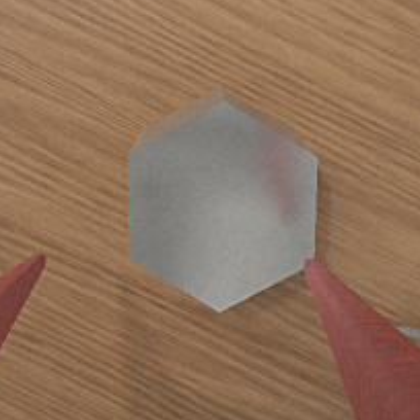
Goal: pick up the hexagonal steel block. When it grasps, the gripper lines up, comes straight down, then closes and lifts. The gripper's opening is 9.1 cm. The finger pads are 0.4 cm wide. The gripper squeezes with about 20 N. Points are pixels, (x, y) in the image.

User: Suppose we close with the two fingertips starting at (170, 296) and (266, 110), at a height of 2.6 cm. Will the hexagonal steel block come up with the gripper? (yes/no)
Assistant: yes
